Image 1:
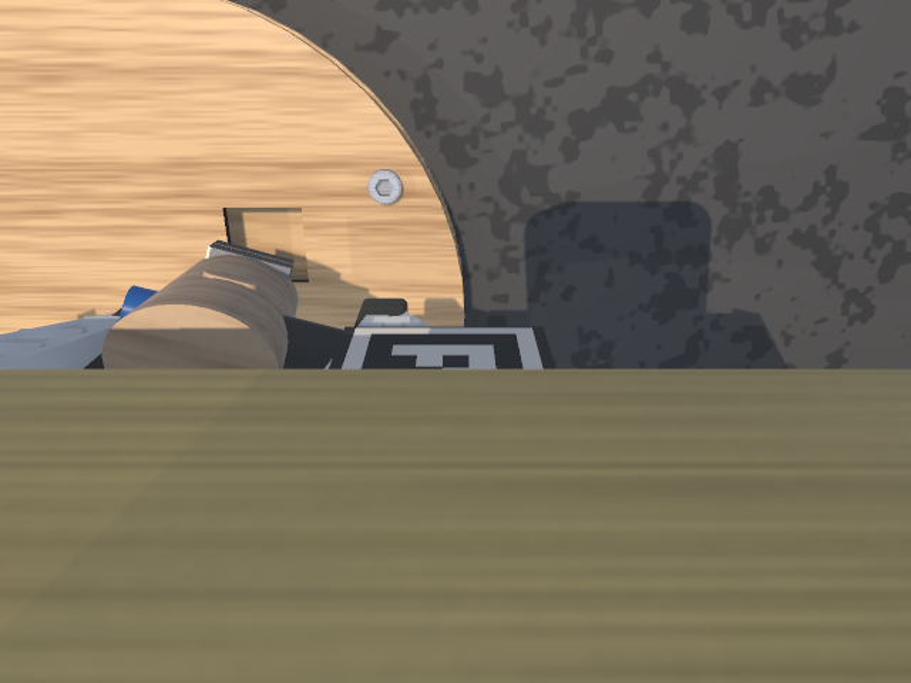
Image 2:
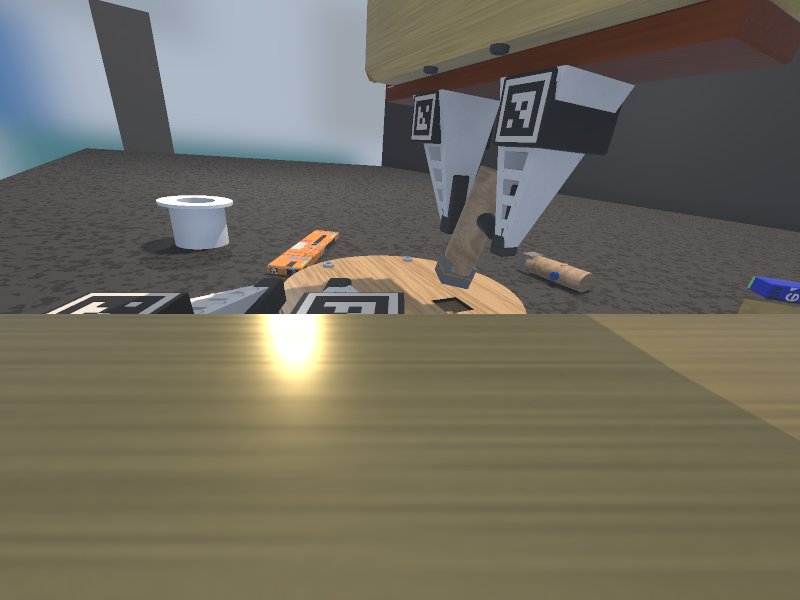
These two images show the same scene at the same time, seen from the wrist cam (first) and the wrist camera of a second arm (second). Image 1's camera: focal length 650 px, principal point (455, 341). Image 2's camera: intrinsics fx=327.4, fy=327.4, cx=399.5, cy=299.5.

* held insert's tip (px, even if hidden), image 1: (248, 285)
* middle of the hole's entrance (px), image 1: (266, 246)
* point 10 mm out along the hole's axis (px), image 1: (251, 262)
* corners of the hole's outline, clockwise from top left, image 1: (222, 207), (301, 207), (308, 282), (233, 282)
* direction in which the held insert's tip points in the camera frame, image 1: [-0.18, -0.26, 0.95]
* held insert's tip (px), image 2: (450, 279)
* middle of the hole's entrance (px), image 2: (452, 304)
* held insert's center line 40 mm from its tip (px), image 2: (489, 190)
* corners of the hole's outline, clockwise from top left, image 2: (430, 300), (455, 297), (474, 309), (448, 313)
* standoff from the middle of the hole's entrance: 12.7 mm
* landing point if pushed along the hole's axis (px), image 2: (446, 305)
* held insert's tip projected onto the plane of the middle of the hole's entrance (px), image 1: (268, 262)

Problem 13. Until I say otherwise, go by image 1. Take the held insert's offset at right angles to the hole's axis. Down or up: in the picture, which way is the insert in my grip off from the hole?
down

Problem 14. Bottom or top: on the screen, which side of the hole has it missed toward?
bottom

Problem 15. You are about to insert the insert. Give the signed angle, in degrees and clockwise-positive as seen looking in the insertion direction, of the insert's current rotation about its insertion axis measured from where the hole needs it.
+18°

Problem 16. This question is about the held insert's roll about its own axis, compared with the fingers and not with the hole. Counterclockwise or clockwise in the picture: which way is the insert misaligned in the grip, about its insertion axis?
clockwise

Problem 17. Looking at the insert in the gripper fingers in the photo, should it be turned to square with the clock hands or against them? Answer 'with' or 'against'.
against

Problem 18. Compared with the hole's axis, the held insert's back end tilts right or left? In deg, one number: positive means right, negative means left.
+10

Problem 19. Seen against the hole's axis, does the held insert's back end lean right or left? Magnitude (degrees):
right, 10 degrees

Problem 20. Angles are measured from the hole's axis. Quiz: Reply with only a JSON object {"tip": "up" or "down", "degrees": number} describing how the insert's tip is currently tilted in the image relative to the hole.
{"tip": "down", "degrees": 9}

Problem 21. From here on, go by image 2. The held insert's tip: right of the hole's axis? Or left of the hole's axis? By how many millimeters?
left, 2.6 mm

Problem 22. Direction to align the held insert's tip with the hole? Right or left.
right
